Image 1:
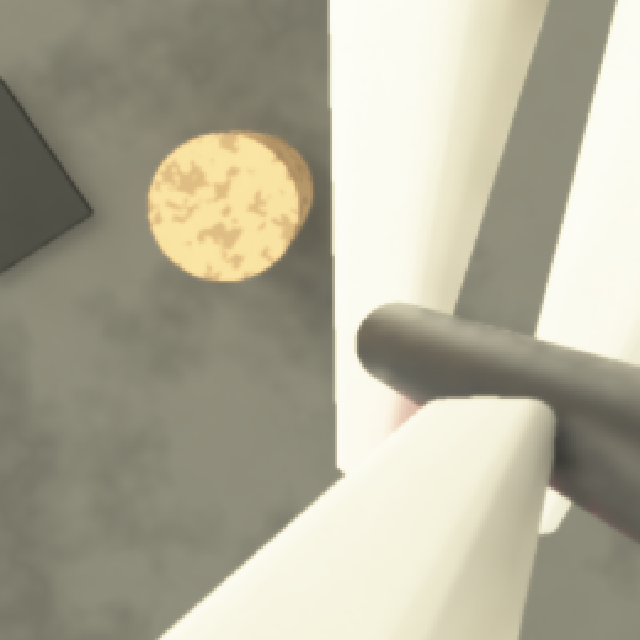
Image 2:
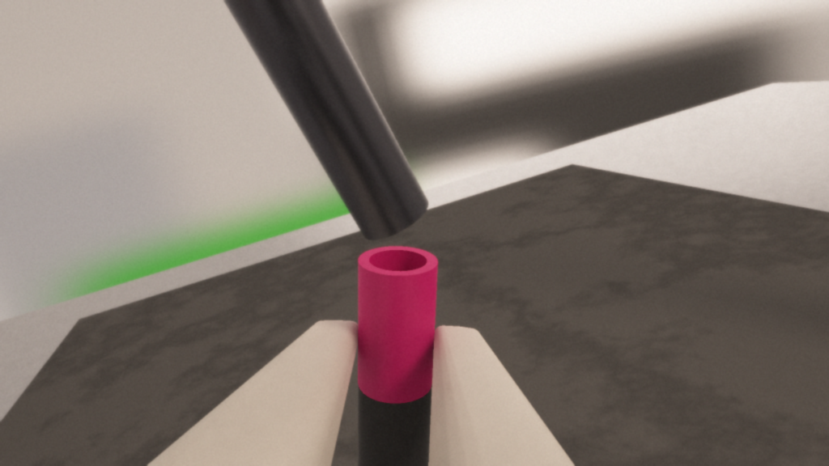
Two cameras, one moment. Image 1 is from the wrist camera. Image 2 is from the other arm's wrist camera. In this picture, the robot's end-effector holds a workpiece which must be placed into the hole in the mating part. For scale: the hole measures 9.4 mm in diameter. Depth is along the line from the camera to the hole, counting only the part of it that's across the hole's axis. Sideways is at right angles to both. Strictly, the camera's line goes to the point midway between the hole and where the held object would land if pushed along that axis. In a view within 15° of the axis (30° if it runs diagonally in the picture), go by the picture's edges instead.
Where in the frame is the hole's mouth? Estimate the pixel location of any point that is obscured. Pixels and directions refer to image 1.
(404, 515)

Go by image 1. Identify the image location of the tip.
(396, 343)

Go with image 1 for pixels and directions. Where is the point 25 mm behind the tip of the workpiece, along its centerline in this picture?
(432, 358)

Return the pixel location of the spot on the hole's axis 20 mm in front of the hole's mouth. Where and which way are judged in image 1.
(334, 549)

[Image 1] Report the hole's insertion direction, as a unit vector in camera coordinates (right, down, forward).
[0.21, 0.02, 0.98]

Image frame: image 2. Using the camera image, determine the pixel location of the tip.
(395, 217)

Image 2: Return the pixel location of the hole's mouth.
(398, 260)

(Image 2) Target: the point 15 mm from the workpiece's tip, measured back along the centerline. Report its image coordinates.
(333, 107)

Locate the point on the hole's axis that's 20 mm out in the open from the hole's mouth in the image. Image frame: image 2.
(401, 136)

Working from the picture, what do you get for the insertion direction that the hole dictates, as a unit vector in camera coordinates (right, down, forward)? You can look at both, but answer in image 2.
[-0.03, 0.95, 0.32]

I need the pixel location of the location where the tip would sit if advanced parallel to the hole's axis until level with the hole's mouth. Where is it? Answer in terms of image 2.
(393, 321)

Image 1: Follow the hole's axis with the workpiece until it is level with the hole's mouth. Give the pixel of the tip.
(441, 333)

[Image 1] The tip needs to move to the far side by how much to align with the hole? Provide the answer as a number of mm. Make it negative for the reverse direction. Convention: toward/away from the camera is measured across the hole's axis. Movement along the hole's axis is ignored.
11.4

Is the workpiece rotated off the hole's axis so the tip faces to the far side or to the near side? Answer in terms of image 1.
Far side
